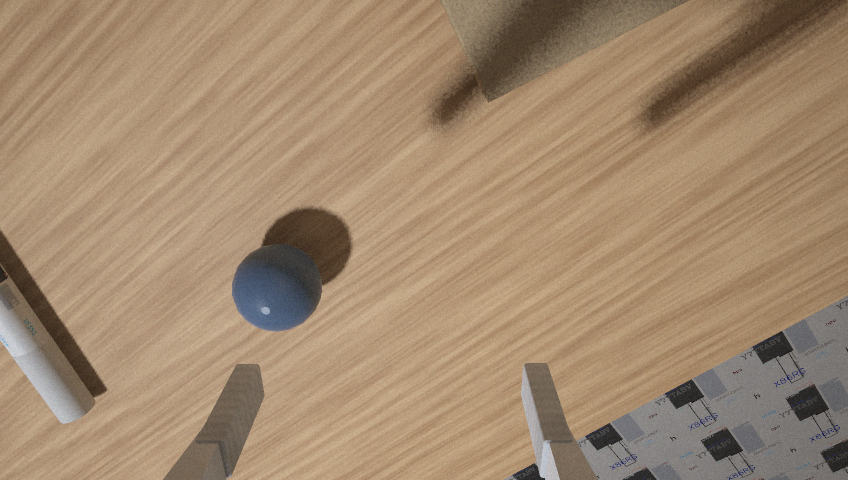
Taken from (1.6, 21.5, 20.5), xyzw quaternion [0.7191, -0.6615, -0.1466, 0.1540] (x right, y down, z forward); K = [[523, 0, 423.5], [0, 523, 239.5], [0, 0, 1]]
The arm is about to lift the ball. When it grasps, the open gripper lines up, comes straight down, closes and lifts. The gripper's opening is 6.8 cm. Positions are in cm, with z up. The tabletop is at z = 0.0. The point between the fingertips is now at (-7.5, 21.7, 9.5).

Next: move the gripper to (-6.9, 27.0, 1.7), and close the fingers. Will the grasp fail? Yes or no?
Yes
